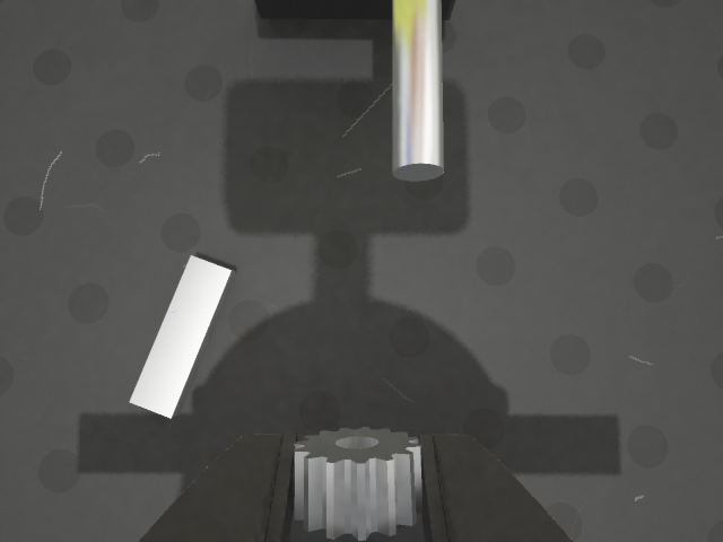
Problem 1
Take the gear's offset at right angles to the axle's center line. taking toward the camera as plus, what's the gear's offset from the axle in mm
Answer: -16.2 mm
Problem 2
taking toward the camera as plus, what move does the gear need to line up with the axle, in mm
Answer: +16.2 mm
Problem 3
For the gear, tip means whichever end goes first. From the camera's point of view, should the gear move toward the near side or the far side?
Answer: Toward the near side.
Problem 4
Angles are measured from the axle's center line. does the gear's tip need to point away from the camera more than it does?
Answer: no
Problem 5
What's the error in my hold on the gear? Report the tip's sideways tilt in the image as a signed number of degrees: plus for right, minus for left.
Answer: -2°
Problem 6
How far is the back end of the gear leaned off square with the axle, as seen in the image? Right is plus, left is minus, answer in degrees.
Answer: 2°
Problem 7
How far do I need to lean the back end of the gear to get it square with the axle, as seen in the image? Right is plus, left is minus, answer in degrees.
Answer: -2°
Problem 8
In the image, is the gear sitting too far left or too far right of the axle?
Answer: Left
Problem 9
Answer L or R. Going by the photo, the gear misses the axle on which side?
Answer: L
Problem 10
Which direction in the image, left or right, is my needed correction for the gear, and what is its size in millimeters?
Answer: Right, 9.5 mm
